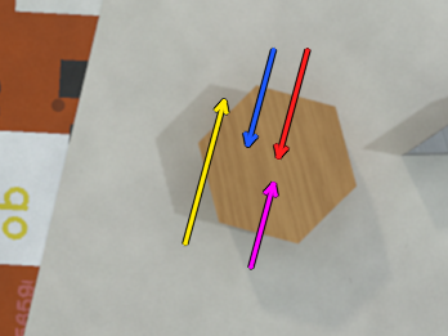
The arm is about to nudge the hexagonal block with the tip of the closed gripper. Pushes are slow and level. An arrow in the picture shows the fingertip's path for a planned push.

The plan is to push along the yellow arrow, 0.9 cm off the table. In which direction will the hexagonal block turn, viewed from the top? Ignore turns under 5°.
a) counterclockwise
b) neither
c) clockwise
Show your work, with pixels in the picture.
The push goes from (185, 243) to (224, 101).
In the picture, it goes mostly up.
The center of mass is at (278, 165).
The push's line passes left of the center of mass.
Pushing up, left of the center of mass, turns it clockwise.
Answer: c
